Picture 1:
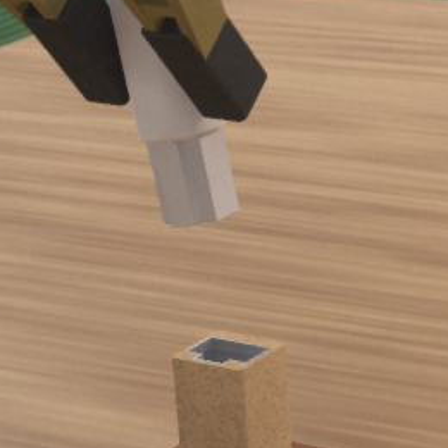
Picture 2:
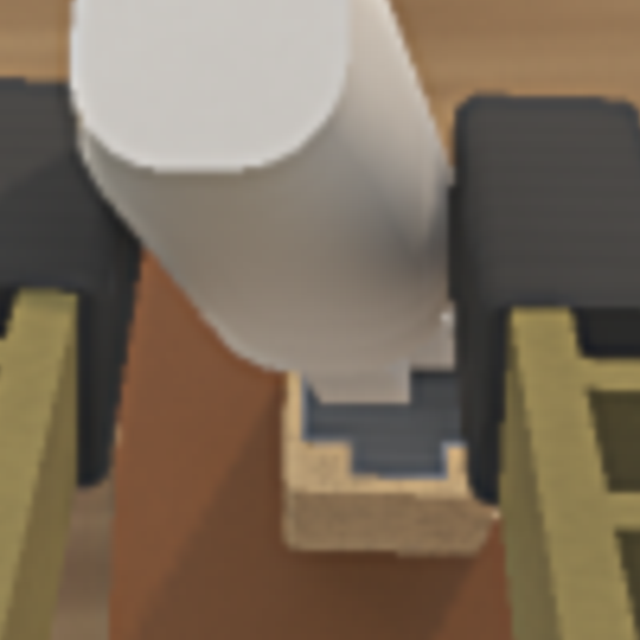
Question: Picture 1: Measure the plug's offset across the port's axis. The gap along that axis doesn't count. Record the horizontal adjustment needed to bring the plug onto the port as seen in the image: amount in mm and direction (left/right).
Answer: 2.8 mm right

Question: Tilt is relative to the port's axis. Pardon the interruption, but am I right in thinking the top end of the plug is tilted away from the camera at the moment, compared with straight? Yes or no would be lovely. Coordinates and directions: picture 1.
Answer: Yes

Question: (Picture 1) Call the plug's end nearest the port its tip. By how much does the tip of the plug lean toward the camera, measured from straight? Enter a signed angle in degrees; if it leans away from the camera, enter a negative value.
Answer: 6°

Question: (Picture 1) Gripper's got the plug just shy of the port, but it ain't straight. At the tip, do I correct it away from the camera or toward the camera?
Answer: Away

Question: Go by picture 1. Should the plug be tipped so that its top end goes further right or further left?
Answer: right

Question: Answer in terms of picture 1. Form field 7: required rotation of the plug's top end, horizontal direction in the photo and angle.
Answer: Right, 8°

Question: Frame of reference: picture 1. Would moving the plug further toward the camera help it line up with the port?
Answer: Yes
